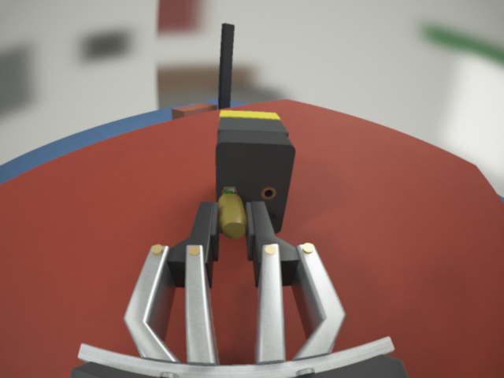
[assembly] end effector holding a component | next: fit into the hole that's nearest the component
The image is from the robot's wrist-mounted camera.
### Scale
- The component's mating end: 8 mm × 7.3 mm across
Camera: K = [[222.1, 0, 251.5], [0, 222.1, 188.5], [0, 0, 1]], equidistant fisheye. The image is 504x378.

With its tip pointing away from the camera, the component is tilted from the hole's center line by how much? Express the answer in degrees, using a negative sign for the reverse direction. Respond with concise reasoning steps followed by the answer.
If it were straight, the component would be seen about 34° from end-on
It's seen about 19° from end-on
Its rear end leans 34 - 19 = 15° nearer to the camera, so its tip points further from the camera
So: 15

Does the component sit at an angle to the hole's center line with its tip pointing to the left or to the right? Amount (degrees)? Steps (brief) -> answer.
Tip at (229, 195)
30 mm back along its center line: (231, 213)
If it were straight, that would be at (228, 226)
The difference has a component of 2.8 px to the right
At about 1.84 px/mm, that's 2.8 / 1.84 = 1.5 mm
Its rear end leans asin(1.5 / 30) = 3° that way, so its tip points to the left
So: 3° left

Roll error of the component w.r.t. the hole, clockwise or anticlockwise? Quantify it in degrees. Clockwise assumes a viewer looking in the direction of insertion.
1° anticlockwise
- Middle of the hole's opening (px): (229, 192)
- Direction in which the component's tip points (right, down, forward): [-0.14, -0.30, 0.94]
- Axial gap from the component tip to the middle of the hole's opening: 2.6 mm
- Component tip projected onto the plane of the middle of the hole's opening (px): (229, 193)
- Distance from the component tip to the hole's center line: 0.7 mm
